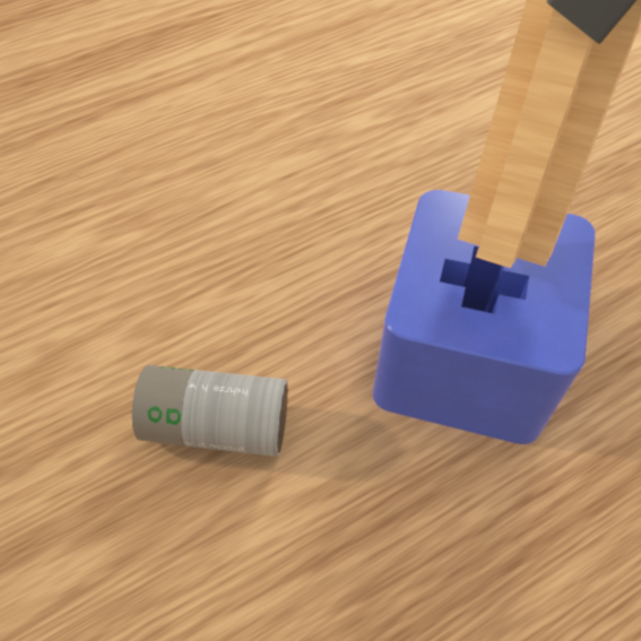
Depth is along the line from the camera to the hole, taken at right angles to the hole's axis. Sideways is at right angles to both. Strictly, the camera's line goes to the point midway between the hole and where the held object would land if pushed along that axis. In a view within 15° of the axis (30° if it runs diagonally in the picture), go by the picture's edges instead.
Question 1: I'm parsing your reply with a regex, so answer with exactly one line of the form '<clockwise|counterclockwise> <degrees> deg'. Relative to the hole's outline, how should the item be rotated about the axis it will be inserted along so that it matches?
counterclockwise 13 deg
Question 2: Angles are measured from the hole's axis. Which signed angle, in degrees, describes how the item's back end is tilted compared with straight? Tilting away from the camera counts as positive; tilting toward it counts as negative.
+21°
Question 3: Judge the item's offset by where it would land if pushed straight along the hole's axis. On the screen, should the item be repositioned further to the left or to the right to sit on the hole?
It should be repositioned further to the left.
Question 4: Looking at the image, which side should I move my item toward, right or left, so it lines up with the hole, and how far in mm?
Left, 3.1 mm
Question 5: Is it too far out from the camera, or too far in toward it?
Too far out from the camera, 4.4 mm.
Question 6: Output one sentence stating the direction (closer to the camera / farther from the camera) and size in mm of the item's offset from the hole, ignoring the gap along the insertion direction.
The item is 4.4 mm farther from the camera.
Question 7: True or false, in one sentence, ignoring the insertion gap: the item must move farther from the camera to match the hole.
False, it must not move farther from the camera.
